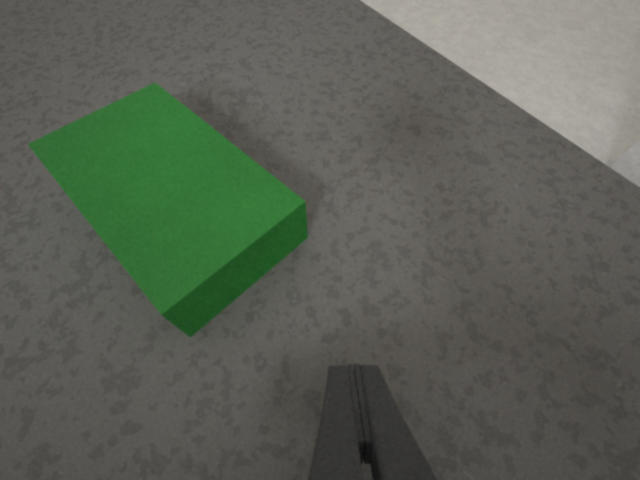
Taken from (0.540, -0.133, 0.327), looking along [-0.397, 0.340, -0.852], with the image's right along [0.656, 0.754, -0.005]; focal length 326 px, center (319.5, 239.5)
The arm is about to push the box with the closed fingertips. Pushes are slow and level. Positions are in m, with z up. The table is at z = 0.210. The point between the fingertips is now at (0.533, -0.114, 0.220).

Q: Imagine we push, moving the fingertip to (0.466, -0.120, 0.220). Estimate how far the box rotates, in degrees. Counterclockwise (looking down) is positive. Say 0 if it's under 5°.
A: 0

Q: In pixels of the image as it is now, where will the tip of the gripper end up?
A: (221, 244)
